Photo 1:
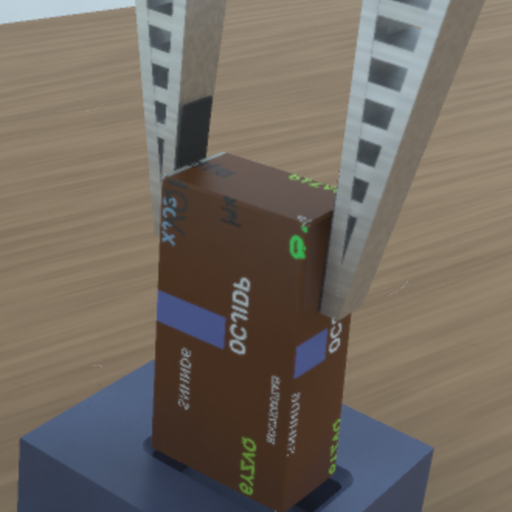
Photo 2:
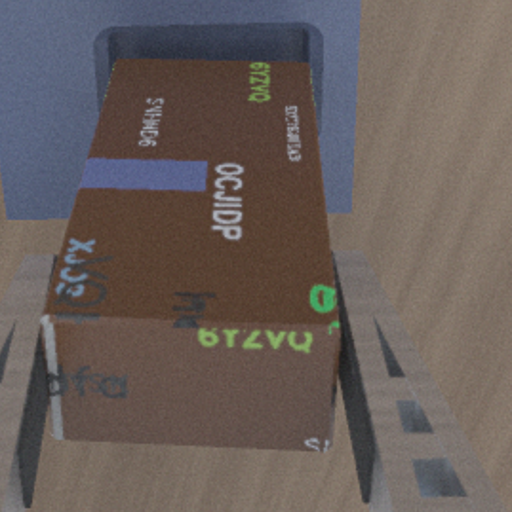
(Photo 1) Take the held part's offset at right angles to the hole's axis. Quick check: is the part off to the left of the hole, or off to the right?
It's off to the left.
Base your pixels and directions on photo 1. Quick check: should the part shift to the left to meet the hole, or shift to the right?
It should shift to the right.
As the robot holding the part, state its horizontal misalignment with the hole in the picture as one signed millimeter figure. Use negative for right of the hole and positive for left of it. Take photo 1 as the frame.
+1 mm
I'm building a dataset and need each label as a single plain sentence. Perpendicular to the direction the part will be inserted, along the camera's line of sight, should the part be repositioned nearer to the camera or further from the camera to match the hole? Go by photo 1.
It should be repositioned further from the camera.
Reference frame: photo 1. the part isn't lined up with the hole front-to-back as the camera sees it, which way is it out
forward, toward the camera
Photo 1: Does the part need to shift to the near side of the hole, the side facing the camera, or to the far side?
far
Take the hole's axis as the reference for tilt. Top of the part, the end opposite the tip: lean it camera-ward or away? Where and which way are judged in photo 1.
Camera-ward
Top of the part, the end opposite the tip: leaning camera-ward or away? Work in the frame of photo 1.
Away
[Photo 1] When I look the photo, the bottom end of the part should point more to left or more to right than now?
left
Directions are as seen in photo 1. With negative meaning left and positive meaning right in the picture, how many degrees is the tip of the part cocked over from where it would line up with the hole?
3°
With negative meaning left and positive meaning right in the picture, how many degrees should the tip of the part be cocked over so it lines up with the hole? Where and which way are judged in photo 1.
-3°
